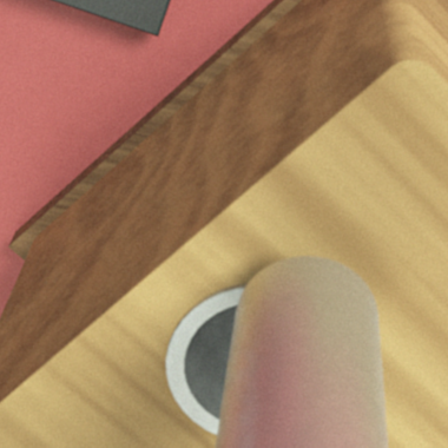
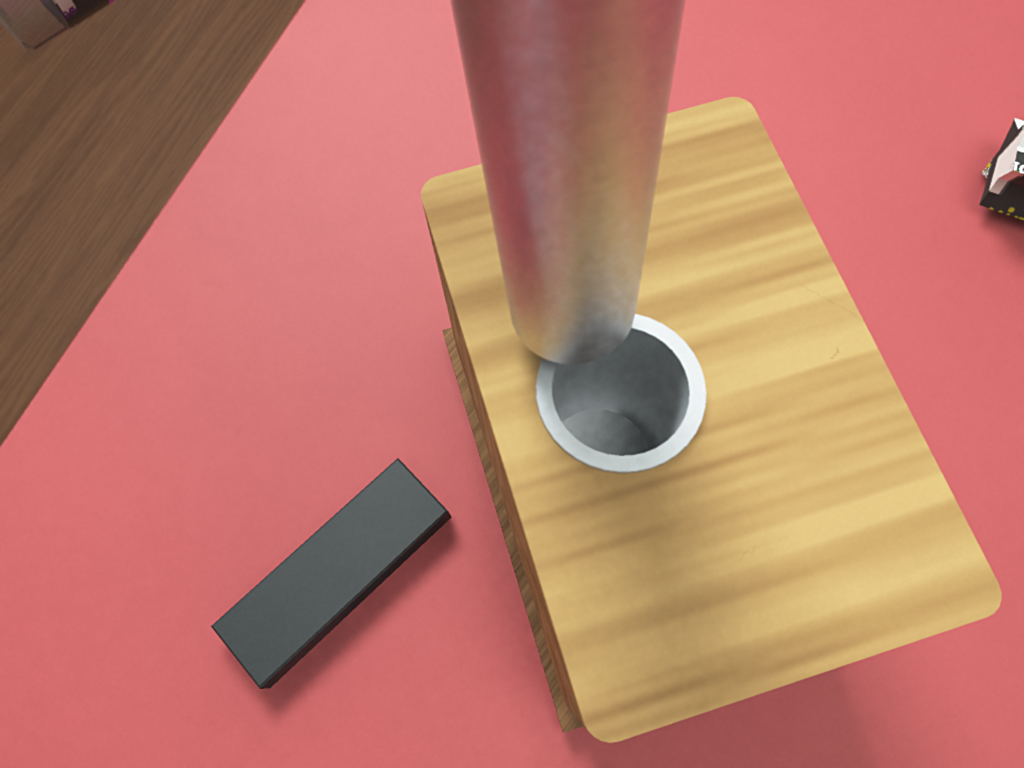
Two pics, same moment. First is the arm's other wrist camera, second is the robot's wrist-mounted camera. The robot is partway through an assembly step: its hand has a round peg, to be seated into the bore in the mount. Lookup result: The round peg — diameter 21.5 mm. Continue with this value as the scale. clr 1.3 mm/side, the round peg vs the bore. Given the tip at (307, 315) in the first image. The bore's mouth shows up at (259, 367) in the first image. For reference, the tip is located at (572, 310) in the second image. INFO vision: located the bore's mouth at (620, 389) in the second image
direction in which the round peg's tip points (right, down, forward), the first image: [-0.04, -0.32, 0.95]
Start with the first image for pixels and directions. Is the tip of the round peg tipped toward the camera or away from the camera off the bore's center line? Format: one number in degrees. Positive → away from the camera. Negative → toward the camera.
3
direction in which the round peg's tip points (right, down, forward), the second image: [0.08, 0.35, 0.93]
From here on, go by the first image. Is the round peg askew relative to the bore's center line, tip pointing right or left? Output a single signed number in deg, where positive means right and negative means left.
1
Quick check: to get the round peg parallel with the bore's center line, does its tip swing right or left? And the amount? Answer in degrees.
left, 1°
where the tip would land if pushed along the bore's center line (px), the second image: (570, 324)
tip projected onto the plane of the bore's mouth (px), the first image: (307, 296)
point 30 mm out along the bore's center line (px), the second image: (644, 315)
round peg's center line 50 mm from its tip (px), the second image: (569, 115)
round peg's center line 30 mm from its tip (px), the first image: (302, 428)
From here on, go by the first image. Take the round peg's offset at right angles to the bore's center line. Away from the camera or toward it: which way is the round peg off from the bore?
toward
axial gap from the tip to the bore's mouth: 5.7 mm
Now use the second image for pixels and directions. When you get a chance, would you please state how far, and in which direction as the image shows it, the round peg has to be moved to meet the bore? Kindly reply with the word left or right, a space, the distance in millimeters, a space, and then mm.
right 10.9 mm
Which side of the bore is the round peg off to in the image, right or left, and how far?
Left, 10.9 mm
